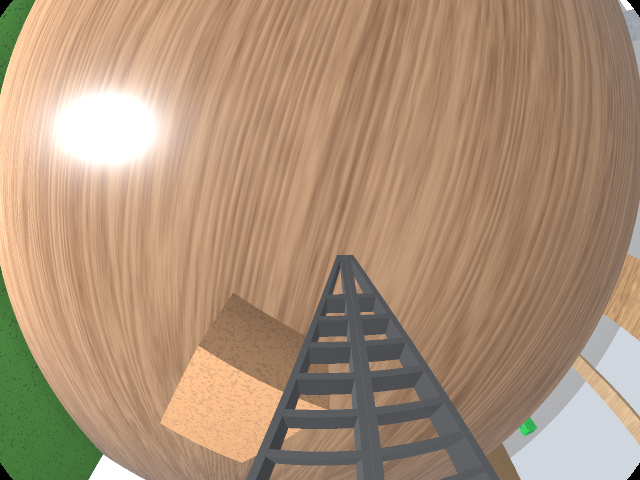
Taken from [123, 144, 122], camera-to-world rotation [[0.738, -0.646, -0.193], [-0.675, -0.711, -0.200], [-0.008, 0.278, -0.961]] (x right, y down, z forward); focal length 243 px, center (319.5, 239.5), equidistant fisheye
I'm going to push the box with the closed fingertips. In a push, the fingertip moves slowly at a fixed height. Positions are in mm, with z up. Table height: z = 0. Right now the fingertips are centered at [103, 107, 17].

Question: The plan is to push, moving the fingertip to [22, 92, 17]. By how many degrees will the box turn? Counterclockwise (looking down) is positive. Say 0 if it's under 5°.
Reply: 0
